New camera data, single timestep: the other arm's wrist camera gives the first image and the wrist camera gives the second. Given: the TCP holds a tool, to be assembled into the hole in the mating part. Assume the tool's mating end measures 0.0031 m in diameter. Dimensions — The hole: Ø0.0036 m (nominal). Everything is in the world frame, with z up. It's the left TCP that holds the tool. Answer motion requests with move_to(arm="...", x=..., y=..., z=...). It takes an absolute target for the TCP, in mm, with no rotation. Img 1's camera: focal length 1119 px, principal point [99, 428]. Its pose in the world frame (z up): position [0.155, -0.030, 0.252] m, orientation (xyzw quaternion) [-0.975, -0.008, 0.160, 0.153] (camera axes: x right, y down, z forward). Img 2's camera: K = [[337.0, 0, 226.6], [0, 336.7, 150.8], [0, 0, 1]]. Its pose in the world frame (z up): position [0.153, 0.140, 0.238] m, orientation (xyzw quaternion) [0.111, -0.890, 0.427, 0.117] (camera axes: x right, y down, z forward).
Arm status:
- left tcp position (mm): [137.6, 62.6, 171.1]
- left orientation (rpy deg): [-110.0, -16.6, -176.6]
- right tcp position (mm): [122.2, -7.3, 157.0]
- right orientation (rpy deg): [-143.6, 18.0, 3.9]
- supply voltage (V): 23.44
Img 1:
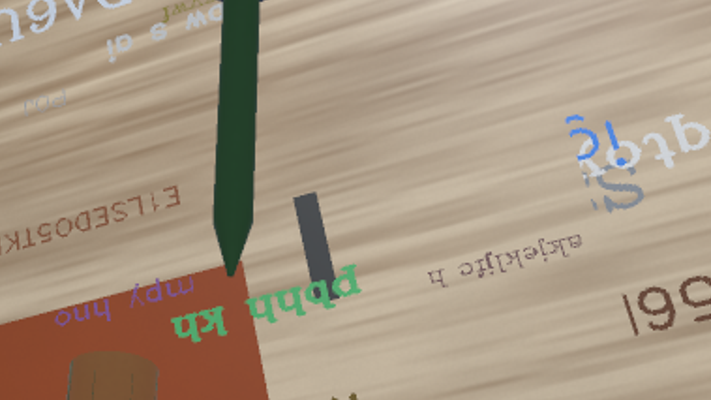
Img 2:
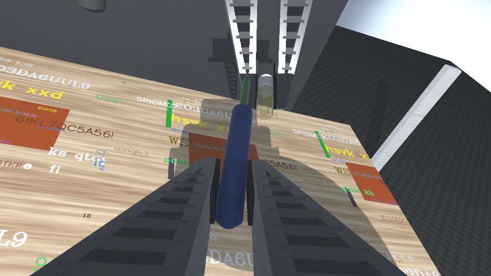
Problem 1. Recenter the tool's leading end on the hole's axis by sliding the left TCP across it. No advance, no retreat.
move_to(arm="left", x=123.7, y=61.8, z=155.6)
